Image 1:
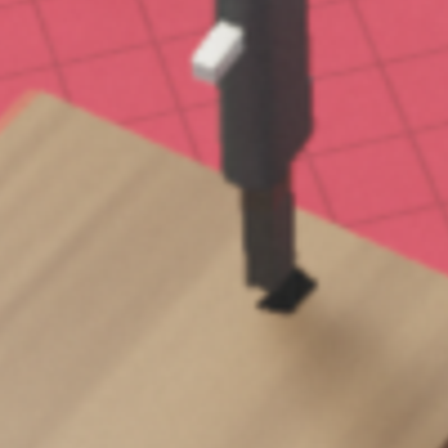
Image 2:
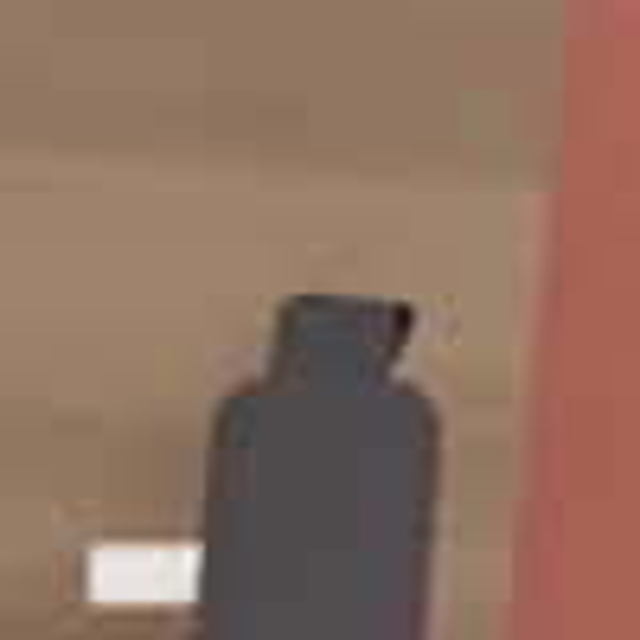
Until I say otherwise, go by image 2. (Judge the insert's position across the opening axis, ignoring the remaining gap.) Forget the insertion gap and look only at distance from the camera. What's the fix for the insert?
Move it away from the camera.
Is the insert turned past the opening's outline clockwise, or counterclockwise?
counterclockwise
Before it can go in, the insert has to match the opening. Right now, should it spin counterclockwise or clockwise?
clockwise
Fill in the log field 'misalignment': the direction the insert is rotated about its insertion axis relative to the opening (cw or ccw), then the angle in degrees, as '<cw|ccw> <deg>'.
ccw 6
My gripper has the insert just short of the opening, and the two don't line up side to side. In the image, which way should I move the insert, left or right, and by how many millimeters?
Right, 0.6 mm
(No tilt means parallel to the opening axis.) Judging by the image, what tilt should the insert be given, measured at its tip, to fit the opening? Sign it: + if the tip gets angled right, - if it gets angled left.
-2°
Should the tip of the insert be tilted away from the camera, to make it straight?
Yes
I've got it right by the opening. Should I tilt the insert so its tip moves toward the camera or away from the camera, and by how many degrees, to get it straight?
Tip away from the camera, 2°
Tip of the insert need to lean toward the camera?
No
